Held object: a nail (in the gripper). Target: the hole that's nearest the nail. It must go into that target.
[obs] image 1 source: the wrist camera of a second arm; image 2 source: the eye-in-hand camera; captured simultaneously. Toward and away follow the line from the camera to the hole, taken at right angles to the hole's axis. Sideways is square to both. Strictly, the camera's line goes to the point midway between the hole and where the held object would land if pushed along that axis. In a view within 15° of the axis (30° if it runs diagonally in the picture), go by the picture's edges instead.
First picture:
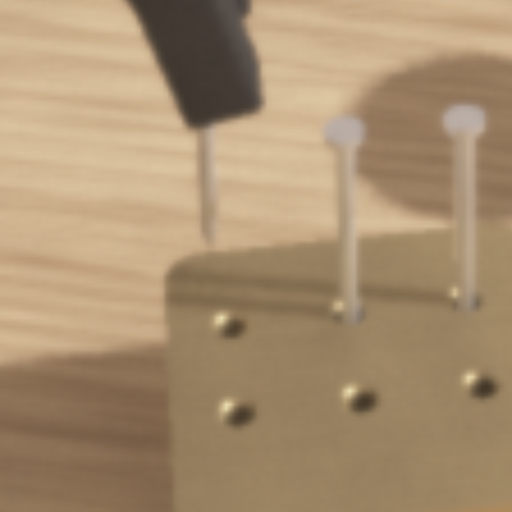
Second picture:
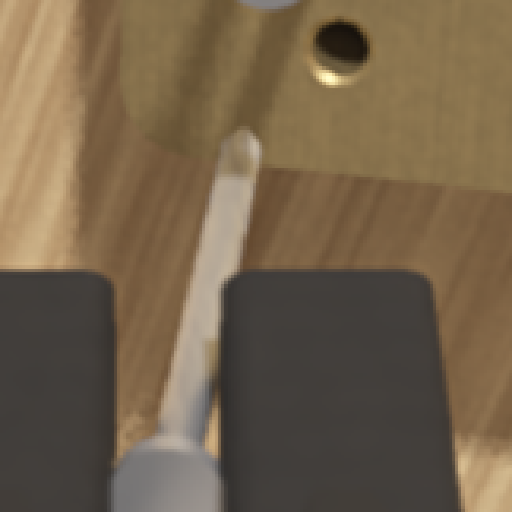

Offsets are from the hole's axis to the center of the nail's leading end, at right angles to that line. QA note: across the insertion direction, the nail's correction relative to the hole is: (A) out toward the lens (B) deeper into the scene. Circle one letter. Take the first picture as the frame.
A
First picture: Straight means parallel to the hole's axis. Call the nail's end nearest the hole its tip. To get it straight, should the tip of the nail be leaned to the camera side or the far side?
Lean it 6° to the camera side.
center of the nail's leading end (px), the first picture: (209, 246)
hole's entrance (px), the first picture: (231, 325)
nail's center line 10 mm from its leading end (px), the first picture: (207, 184)
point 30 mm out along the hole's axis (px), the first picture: (219, 115)
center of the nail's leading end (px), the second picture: (245, 130)
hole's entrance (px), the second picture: (339, 51)
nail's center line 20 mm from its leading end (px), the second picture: (212, 285)
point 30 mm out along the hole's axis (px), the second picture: (238, 270)
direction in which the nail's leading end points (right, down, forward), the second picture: [0.10, -0.40, 0.91]
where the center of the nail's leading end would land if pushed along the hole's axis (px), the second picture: (273, 75)
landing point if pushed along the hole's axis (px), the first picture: (213, 304)
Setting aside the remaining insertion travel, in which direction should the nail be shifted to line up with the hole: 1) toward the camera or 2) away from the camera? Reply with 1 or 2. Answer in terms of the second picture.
1
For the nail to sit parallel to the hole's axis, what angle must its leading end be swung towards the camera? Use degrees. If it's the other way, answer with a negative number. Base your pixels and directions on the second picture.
3
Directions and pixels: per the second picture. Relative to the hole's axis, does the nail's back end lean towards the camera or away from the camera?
towards
